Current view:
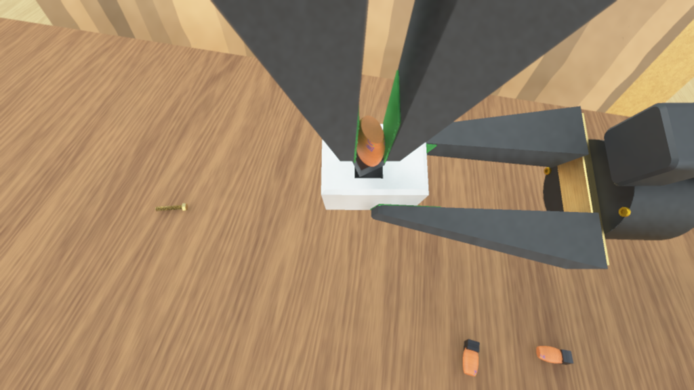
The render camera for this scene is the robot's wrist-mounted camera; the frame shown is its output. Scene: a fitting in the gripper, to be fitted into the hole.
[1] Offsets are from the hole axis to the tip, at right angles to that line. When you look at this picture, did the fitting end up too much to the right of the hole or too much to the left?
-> left
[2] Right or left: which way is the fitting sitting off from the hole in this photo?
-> left
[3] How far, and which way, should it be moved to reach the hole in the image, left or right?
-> 1.4 mm right
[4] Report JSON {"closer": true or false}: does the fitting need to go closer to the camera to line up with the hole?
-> {"closer": false}
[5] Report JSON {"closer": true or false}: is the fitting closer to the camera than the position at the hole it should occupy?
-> {"closer": true}
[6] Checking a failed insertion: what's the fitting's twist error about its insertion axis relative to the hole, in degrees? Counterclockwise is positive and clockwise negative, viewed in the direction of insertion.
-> 26°
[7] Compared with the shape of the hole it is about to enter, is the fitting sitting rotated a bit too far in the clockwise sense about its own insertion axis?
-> No
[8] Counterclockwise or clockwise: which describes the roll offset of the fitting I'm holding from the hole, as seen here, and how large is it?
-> Counterclockwise, 26°.
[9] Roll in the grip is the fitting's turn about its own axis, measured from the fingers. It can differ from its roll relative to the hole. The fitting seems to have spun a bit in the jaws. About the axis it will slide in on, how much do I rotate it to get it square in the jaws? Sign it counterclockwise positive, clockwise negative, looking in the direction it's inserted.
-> -26°
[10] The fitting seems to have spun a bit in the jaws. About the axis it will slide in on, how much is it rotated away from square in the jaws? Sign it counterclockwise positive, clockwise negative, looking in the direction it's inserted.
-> 26°
